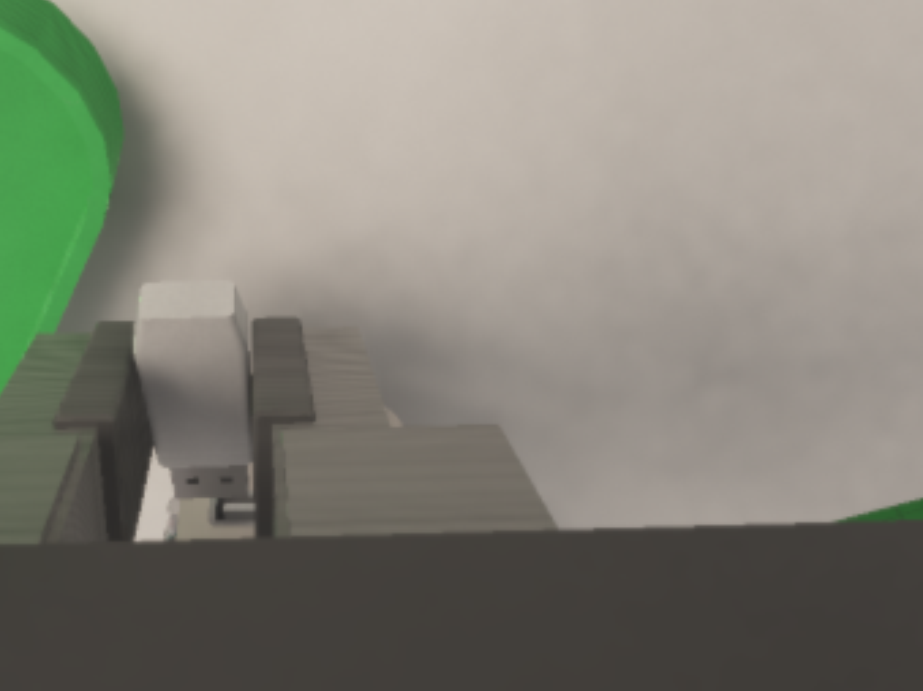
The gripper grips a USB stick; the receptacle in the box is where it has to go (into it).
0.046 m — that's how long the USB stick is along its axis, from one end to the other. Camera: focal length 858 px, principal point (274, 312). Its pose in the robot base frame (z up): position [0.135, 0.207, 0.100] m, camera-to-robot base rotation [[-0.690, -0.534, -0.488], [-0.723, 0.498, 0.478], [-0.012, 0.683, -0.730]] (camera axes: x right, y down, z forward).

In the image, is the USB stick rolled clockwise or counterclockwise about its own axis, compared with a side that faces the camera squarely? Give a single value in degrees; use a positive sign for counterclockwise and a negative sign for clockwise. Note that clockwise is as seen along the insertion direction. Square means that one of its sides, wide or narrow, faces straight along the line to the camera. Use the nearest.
-8
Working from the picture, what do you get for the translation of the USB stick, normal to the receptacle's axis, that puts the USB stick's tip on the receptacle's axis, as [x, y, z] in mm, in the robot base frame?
[-4.4, -4.7, 1.1]
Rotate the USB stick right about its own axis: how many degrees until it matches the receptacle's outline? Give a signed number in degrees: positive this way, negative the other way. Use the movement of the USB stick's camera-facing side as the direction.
-2
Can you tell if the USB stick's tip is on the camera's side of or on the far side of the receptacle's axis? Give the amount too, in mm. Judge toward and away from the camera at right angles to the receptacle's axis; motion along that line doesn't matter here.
1.8 mm to the far side
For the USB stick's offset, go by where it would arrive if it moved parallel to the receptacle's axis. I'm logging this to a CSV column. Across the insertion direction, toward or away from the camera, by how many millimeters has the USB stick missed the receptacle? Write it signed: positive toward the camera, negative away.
-1.8
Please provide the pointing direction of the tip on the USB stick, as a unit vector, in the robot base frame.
[-0.73, 0.68, -0.09]
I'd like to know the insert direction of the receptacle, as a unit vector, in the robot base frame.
[-0.73, 0.68, 0.00]
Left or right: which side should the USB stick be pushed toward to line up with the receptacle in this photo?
right
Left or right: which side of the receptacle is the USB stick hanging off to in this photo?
left
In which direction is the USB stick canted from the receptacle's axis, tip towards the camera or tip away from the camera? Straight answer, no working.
Away
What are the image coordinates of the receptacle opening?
(252, 508)
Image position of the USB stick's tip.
(212, 486)
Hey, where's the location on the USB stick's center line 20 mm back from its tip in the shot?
(202, 416)
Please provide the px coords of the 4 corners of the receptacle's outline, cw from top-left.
(216, 496), (288, 496), (288, 521), (214, 521)
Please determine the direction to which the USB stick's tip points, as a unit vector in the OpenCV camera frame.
[0.01, 0.66, 0.75]
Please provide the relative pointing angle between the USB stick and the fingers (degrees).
62
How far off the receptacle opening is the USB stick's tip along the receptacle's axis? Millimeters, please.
4.8 mm
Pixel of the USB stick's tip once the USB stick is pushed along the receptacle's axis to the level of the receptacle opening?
(214, 503)
